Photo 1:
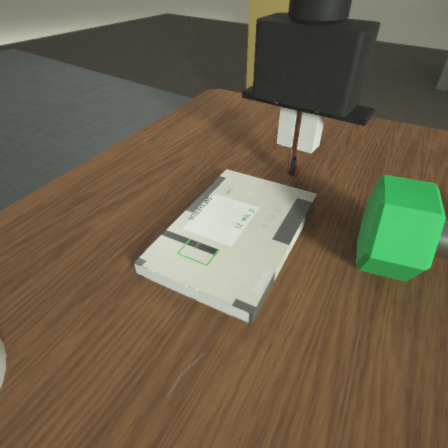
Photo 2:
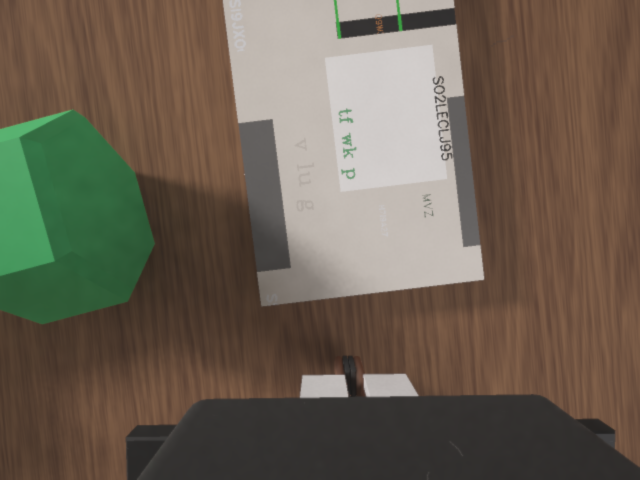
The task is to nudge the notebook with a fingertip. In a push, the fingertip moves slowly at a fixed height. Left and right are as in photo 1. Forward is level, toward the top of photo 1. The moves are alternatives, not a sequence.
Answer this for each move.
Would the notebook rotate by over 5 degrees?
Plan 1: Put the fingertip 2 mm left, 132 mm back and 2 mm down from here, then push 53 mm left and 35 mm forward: Yes.
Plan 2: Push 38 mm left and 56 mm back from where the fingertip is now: No.
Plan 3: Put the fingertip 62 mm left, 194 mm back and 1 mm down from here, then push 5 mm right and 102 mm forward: No.
